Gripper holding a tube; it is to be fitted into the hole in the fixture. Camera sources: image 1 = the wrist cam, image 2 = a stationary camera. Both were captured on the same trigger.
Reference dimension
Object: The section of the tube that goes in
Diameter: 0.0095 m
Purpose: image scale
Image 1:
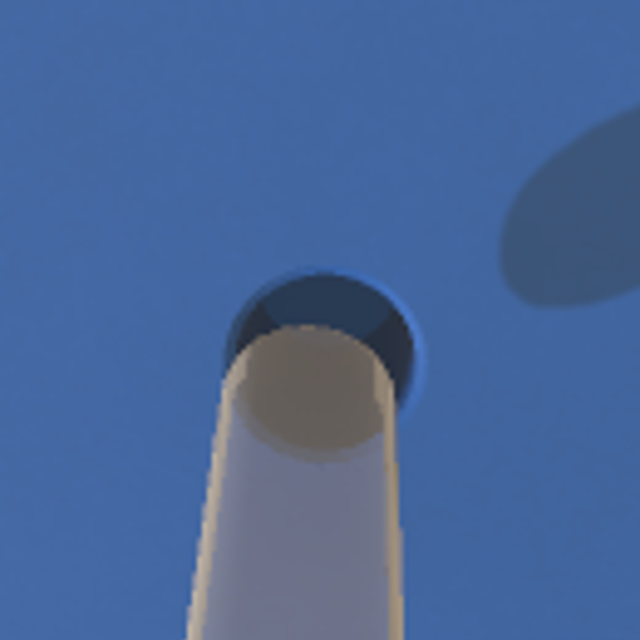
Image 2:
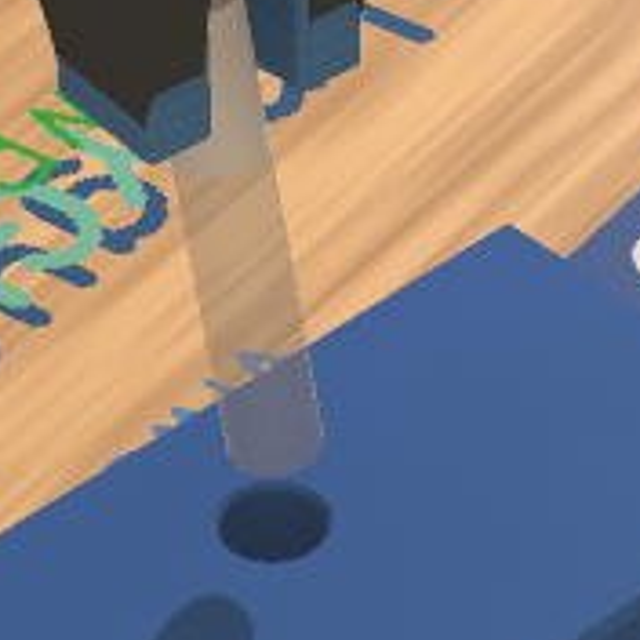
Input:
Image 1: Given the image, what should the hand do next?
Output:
Tilt the tube's back end 12° up in the image, pivoting on its tip. Move the tube 0.8 mm right. Then guide it straight in.
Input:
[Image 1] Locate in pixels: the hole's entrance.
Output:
x=325, y=365
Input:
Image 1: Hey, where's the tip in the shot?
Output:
x=308, y=397
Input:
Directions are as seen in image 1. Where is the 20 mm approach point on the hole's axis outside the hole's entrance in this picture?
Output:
x=321, y=454
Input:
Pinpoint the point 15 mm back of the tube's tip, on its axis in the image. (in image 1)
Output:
x=301, y=531
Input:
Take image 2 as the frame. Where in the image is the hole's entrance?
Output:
x=272, y=521
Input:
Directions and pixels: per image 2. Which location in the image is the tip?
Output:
x=277, y=452
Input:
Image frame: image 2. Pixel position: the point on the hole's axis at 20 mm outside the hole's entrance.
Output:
x=265, y=366
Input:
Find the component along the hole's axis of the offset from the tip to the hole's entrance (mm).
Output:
8.7
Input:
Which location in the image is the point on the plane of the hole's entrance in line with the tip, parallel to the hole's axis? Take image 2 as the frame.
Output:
x=279, y=518
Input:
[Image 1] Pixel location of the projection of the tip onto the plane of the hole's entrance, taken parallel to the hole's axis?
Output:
x=310, y=362
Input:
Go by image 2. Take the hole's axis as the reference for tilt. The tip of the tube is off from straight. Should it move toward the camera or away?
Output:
away
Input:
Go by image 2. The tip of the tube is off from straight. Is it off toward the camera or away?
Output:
toward
